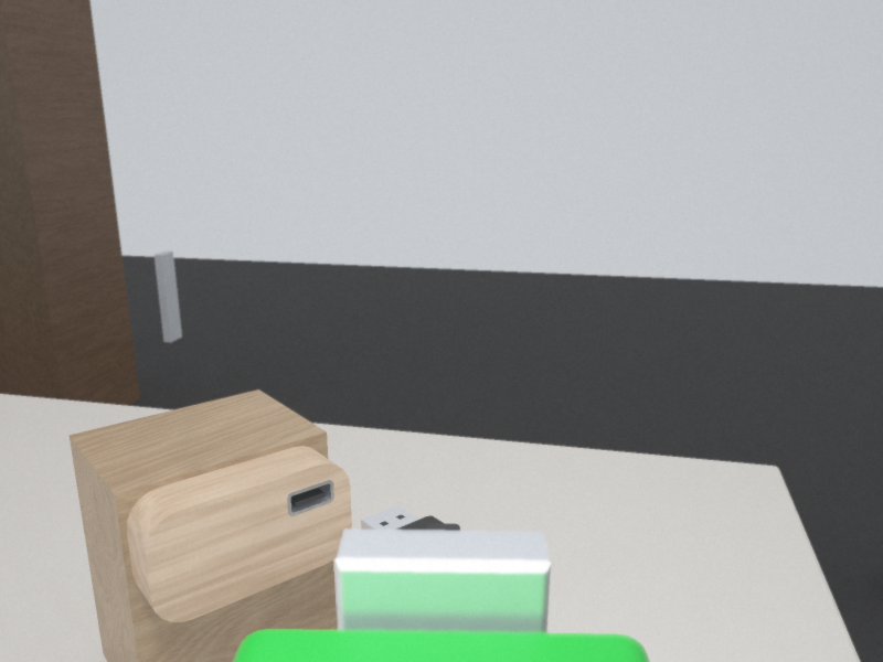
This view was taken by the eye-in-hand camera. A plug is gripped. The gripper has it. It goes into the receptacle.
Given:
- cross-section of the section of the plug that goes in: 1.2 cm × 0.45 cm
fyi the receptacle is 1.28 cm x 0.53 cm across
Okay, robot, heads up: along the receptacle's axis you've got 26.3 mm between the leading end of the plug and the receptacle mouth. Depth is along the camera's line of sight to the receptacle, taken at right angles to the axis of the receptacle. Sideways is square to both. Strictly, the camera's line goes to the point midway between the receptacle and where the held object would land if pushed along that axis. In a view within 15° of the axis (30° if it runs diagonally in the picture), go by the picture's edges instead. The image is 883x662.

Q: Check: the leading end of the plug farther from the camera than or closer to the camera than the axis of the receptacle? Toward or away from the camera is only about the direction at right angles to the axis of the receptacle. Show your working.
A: Tip at (379, 519), receptacle at (311, 497)
Gap along the axis ≈ 26.3 mm
Pushed straight in, it lands at (329, 482)
Its miss has a component of 5.1 px farther from the camera
Scale that way ≈ 2.71 px/mm
Offset = 5.1 / 2.71 = 1.9 mm
Answer: farther
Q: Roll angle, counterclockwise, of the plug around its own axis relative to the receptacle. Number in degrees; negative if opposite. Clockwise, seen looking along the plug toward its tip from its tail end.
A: -1
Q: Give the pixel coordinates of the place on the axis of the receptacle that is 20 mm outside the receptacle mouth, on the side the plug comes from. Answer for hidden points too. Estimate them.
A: (347, 526)
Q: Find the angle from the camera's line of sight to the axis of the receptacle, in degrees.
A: 38 deg
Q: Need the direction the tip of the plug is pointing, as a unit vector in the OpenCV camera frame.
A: [-0.65, -0.22, 0.73]
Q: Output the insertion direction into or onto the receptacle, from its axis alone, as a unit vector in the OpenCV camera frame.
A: [-0.62, -0.21, 0.75]
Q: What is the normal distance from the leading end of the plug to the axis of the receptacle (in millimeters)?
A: 6.6 mm
